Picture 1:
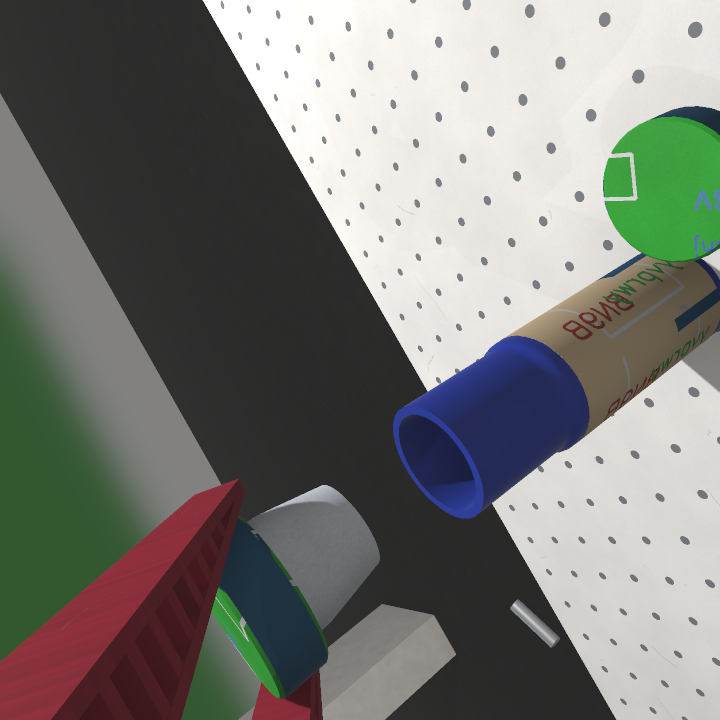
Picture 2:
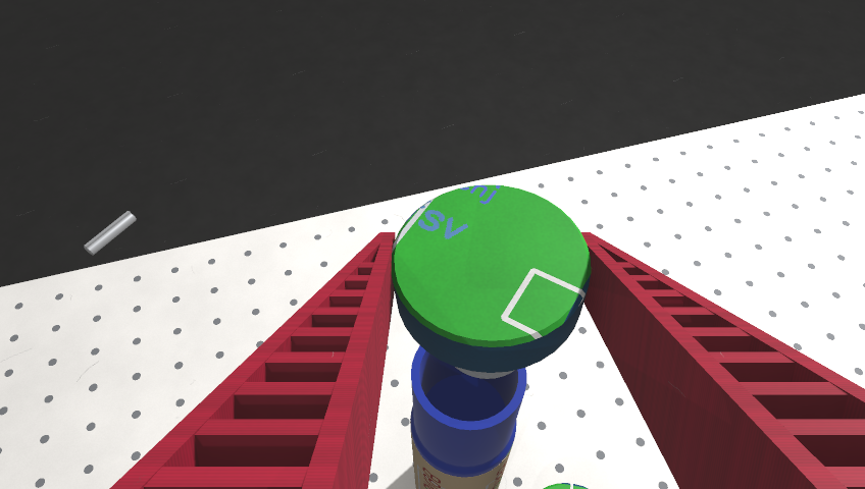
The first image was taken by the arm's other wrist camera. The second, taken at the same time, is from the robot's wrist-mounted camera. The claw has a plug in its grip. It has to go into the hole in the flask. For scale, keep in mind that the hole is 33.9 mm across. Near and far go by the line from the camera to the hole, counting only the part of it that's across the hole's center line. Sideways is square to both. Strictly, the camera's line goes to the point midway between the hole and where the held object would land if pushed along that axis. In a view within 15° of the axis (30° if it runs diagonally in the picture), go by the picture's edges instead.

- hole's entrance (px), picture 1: [435, 462]
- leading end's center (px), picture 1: [348, 524]
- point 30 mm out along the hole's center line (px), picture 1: [360, 515]
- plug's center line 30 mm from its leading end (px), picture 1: [258, 595]
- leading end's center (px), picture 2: [485, 336]
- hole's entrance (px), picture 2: [468, 372]
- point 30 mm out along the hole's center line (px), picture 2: [473, 330]
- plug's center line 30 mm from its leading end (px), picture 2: [488, 278]
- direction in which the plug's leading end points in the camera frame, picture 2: [0.05, 0.60, 0.80]
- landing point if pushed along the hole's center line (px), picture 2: [477, 388]
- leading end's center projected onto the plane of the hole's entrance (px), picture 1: [443, 457]

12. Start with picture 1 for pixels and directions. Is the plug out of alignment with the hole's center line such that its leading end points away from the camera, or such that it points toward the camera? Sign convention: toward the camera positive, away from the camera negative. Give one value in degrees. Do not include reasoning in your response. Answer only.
1

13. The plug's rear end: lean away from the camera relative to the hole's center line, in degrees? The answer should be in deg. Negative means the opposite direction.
1

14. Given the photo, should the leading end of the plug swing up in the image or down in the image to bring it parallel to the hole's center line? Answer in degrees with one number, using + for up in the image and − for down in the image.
-3

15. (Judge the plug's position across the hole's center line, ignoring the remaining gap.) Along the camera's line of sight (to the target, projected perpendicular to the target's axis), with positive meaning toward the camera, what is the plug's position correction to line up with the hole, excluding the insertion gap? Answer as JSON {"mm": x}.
{"mm": -6.4}

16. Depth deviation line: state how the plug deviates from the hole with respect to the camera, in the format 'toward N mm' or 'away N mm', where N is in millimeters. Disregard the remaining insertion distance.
toward 6.4 mm

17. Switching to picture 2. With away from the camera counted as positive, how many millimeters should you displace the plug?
5.1 mm
